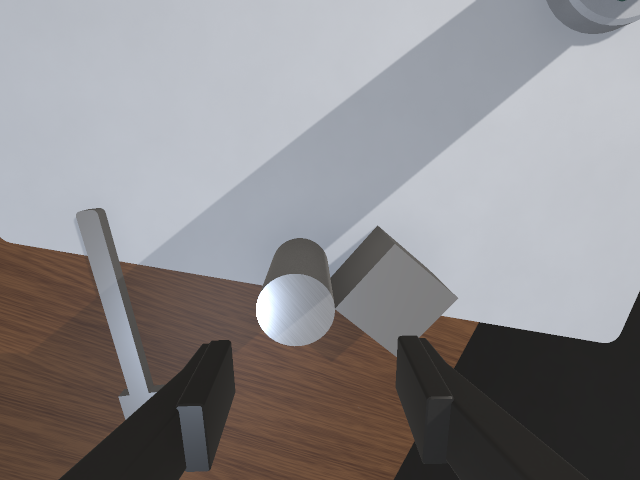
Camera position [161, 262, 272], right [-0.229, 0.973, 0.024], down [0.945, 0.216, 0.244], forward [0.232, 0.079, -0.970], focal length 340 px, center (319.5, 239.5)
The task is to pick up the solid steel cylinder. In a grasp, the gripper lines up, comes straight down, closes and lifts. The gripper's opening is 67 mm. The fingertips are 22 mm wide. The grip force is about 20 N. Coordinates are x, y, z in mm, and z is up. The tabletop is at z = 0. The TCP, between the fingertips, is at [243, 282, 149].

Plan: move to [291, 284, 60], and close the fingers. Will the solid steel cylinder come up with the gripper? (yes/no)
no
